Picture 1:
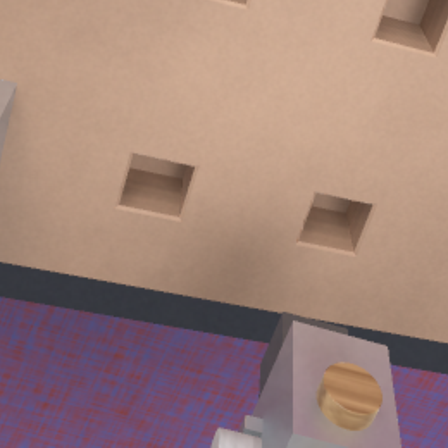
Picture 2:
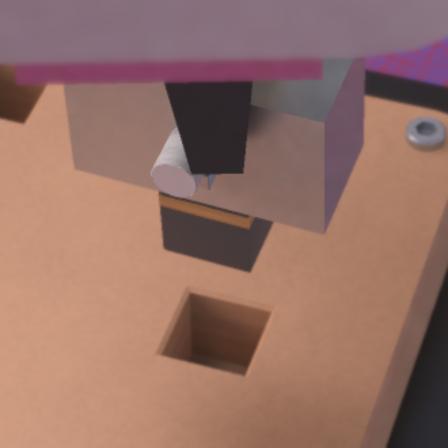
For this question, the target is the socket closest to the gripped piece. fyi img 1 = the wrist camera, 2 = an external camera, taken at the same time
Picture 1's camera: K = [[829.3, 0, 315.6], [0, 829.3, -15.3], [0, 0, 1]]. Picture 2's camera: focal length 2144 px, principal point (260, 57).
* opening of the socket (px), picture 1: (335, 224)
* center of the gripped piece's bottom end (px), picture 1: (303, 344)
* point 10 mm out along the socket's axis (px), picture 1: (342, 263)
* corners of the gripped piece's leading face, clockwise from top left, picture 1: (283, 311), (345, 328), (323, 376), (262, 360)
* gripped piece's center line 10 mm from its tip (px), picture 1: (304, 399)
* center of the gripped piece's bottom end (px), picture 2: (223, 229)
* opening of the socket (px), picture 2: (216, 330)
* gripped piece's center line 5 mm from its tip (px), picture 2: (221, 199)
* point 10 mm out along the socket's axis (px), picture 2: (215, 274)
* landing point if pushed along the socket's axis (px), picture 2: (225, 380)
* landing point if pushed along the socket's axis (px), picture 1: (292, 232)
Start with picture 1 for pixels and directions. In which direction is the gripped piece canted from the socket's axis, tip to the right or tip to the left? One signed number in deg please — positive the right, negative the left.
+4.0
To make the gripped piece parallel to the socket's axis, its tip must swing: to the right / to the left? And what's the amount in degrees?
left, 4.0°
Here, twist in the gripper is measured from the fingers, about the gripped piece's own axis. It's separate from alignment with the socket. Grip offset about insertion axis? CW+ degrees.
+20.1°
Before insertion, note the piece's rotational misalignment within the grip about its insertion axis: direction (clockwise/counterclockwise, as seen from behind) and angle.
Clockwise, 20.1°
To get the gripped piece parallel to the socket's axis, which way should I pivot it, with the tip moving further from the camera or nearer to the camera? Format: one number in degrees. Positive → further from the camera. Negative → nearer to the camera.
-1.8
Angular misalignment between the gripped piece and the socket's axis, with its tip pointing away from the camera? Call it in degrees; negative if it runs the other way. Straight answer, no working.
+1.8
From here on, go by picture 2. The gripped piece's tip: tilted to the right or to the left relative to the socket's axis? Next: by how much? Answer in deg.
right, 1.4°
